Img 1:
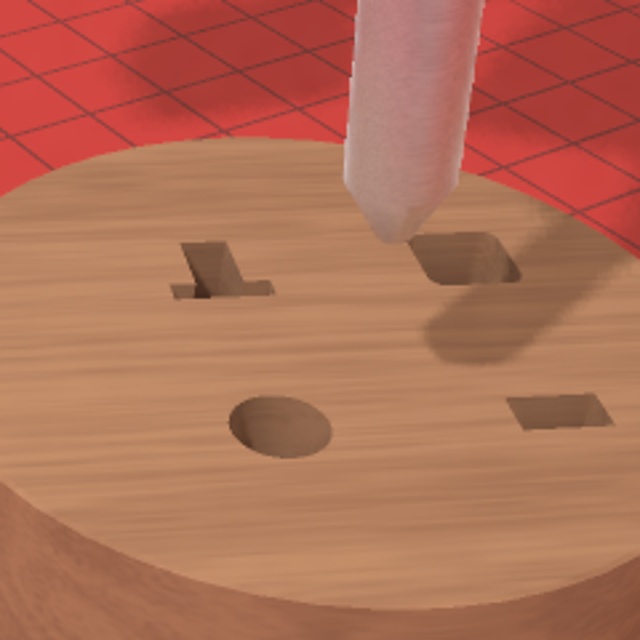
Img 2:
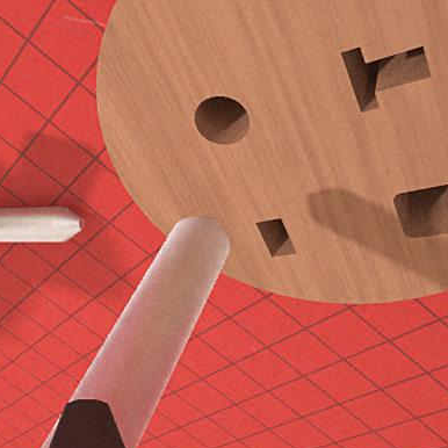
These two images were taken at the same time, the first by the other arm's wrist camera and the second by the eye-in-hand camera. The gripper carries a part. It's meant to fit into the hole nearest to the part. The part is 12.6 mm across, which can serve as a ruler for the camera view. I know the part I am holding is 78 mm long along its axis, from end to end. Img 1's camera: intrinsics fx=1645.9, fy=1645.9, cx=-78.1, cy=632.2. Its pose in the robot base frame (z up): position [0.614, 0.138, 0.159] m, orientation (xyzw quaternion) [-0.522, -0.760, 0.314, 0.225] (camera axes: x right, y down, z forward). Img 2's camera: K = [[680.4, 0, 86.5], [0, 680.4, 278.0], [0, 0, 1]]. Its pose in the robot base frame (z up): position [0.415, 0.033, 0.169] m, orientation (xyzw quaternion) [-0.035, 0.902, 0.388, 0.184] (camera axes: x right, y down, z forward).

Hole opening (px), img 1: (280, 426)
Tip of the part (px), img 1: (393, 234)
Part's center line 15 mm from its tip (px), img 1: (407, 115)
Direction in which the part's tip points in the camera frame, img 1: [0.10, 0.70, 0.71]
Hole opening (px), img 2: (221, 121)
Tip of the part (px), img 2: (210, 223)
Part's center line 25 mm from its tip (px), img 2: (172, 294)
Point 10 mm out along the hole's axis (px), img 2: (211, 145)
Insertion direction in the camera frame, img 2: [0.36, -0.69, 0.63]
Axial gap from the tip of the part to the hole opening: 27 mm
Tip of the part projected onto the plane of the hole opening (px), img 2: (238, 151)
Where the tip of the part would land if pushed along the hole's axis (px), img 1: (348, 420)
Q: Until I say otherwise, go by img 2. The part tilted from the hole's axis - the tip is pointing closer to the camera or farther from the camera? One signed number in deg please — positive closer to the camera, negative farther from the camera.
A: -5.1
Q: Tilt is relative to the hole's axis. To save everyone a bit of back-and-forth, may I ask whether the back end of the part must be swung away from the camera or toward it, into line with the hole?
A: Away
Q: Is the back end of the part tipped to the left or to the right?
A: left
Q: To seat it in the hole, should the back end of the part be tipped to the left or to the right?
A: right
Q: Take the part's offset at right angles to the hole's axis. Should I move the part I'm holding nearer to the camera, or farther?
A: I should move it nearer.
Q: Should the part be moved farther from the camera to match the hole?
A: No
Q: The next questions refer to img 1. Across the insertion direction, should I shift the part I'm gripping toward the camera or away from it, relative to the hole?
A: I should shift it toward the camera.
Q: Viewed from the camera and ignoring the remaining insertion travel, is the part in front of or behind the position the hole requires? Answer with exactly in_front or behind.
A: behind
